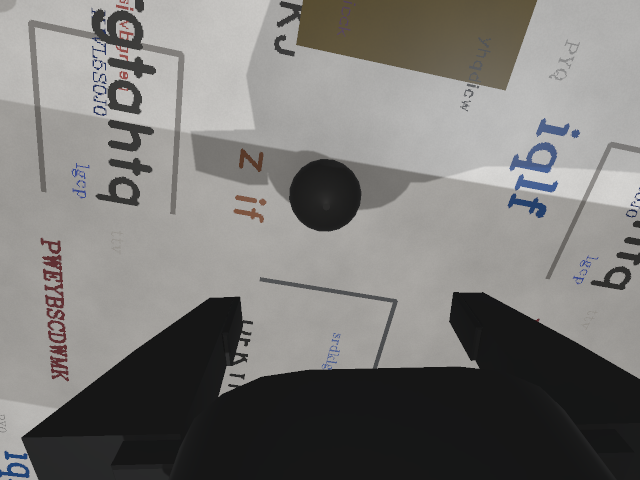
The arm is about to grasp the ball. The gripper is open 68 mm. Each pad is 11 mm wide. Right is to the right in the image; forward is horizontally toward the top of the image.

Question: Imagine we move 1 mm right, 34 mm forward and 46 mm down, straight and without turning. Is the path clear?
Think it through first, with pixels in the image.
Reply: Path of the gripper's tip: [346, 308] to [342, 172]
Height above the table: 105 mm to 59 mm
Nothing is in the way.
Answer: Yes

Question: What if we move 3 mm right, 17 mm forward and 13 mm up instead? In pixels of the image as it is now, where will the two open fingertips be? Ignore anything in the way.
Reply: [239, 285] and [482, 281]

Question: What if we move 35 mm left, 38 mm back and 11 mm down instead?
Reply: [163, 379] and [339, 376]

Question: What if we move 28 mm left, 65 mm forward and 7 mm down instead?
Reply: [127, 97] and [372, 94]

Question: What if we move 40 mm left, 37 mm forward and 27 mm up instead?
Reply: [30, 237] and [336, 232]

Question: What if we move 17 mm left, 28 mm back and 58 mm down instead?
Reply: [230, 293] and [370, 291]

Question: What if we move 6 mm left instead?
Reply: [224, 311] and [433, 306]

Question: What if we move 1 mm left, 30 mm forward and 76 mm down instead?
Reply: [260, 168] and [403, 166]
